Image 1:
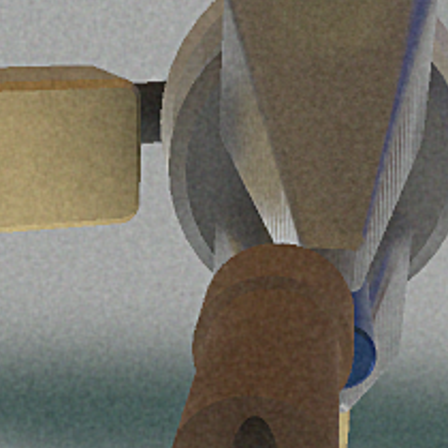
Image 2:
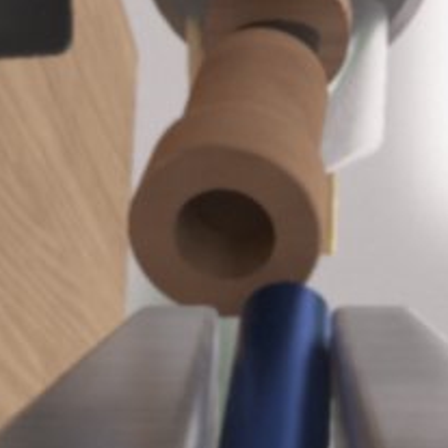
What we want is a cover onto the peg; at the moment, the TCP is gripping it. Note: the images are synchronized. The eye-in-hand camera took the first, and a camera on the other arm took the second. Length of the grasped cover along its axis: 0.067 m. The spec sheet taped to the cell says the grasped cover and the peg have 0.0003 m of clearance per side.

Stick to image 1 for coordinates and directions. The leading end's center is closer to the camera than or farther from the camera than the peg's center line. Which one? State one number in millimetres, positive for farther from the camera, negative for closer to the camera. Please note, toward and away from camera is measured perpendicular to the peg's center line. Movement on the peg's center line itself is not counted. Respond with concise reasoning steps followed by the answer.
Image 1: leading end at [278, 314], peg at [340, 358]
Image 2: leading end at [224, 235], peg at [286, 320]
Let g be the gap along the axis, d the offset away from image 1's camera, and s the offset to the right in image 1
s ≈ -7.2 mm
In image 1 it looks -5.6 mm out along the axis: 0.4 g + 0.92 d + 0.06 s = -5.6
In image 2 it looks 7.0 mm out along the axis: 0.48 g - 0.88 s = 7.0
Solving: g = 1.4 mm, d = -6.2 mm
So: -6.2
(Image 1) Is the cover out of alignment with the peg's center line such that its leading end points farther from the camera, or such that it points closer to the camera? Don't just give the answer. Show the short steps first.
If it were straight, the cover would be seen about 21° from end-on
It's seen about 23° from end-on
Its rear end leans 23 - 21 = 2° farther from the camera, so its leading end points closer to the camera
So: closer
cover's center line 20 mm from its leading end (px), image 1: [265, 392]
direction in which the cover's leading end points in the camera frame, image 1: [0.12, -0.51, 0.85]
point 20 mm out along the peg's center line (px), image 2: [294, 229]
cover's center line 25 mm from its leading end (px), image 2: [252, 129]
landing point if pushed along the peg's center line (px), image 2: [222, 242]
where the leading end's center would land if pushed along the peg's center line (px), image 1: [278, 310]
